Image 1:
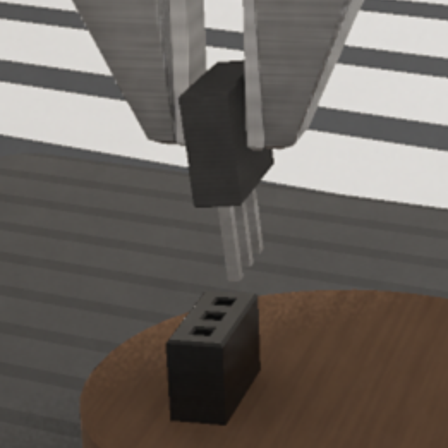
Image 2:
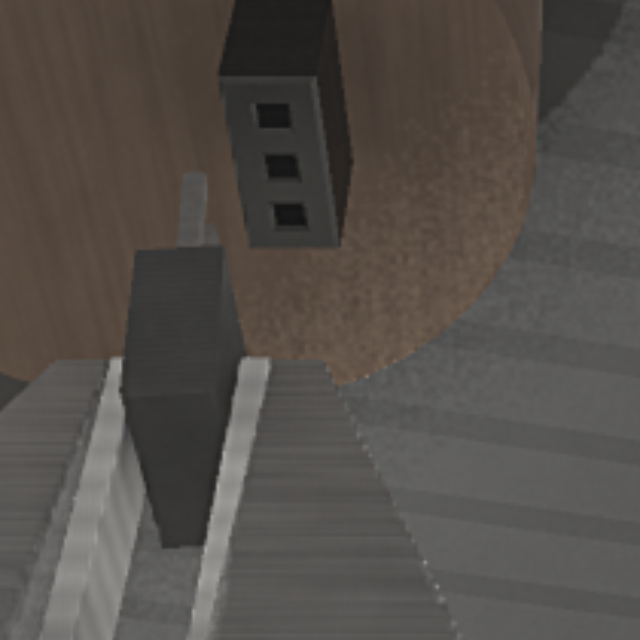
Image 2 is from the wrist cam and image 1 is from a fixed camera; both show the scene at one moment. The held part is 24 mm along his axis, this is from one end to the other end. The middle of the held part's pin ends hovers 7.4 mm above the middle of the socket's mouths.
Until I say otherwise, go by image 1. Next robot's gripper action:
Swing the held part's back end 5 degrees right, pivoting on its tip. Shift the held part 4 mm left and 1 mm away from the camera. Then guide it straight in.
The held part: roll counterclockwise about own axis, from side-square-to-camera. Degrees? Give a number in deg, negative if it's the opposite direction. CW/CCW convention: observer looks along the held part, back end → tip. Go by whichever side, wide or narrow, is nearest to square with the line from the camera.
-18
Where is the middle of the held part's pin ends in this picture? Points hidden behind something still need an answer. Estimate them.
(246, 264)
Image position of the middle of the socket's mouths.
(213, 315)
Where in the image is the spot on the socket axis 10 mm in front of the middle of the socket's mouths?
(209, 243)
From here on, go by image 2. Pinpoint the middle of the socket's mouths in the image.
(280, 169)
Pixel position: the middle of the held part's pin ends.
(206, 231)
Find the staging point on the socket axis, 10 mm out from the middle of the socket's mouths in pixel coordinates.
(264, 255)
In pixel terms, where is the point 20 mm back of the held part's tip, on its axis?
(190, 427)
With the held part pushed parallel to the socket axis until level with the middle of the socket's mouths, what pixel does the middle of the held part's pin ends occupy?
(220, 167)
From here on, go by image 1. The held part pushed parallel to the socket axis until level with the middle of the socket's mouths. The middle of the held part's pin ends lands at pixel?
(248, 318)
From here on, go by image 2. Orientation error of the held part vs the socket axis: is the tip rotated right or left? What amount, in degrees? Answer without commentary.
left, 5 degrees
